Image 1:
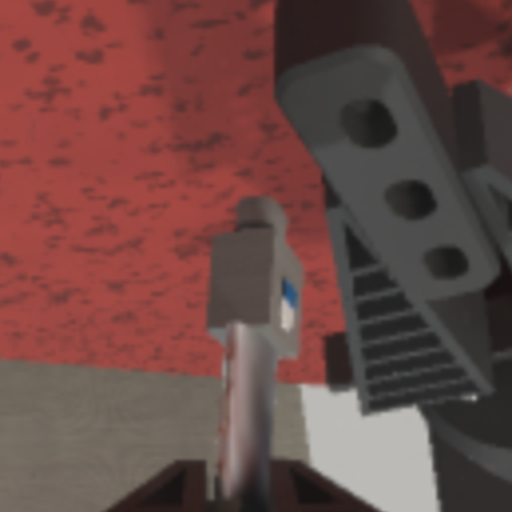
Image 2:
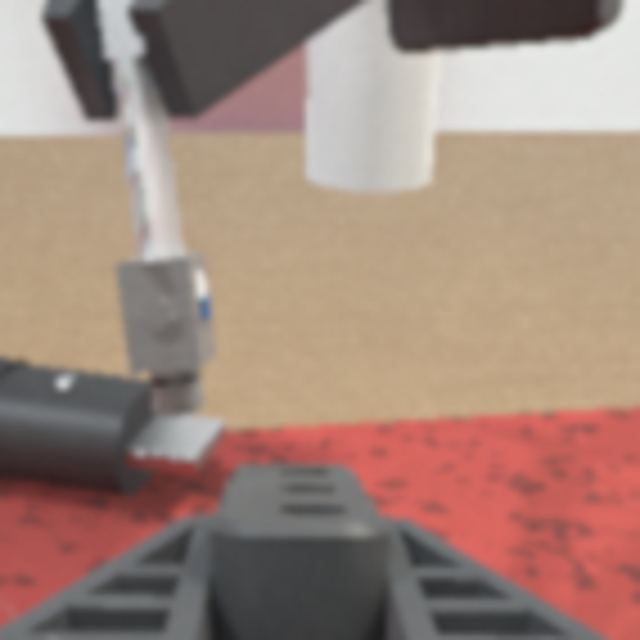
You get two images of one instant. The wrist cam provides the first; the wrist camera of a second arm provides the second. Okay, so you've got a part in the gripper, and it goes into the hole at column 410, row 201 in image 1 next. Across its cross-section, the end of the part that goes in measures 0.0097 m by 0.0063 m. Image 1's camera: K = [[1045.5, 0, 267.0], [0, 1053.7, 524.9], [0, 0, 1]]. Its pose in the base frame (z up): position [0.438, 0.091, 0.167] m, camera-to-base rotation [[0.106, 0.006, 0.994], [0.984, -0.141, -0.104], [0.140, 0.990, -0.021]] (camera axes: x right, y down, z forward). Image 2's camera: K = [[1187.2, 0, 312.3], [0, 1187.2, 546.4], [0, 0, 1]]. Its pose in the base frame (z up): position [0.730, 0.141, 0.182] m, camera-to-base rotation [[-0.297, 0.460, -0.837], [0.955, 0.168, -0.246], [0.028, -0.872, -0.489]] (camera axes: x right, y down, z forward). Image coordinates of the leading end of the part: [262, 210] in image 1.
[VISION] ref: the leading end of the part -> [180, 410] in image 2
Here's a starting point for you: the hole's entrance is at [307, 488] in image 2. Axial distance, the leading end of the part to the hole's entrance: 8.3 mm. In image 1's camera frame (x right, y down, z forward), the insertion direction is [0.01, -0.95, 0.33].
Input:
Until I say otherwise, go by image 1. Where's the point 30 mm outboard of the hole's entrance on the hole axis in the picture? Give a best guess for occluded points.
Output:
[417, 373]

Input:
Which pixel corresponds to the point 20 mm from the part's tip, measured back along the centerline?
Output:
[253, 340]

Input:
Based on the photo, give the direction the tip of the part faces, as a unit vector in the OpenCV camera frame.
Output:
[0.06, -0.98, 0.18]

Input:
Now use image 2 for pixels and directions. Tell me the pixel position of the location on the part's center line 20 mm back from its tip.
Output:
[161, 261]

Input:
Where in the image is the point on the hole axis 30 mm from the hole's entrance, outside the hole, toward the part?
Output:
[311, 238]

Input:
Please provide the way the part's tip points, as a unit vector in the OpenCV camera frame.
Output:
[0.09, 0.96, 0.27]

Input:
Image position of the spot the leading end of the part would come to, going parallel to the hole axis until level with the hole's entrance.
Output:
[180, 471]

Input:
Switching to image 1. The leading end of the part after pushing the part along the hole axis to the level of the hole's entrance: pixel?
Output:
[263, 163]

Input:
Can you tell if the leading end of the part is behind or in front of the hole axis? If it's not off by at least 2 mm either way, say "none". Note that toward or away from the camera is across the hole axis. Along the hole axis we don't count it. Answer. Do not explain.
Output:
in front

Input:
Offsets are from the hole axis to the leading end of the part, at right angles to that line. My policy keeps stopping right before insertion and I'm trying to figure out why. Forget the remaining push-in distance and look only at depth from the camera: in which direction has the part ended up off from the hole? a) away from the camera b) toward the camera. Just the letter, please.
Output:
b

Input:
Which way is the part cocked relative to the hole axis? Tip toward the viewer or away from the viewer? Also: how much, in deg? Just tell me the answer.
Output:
8 degrees toward

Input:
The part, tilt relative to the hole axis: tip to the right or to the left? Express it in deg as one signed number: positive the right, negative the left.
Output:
4

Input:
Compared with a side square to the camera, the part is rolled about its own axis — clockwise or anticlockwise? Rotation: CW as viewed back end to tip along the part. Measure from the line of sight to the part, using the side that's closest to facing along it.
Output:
anticlockwise

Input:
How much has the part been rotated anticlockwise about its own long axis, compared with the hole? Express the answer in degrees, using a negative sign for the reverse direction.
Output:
-6

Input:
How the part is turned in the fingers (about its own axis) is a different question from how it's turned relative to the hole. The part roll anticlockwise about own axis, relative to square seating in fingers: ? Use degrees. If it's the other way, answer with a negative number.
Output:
22
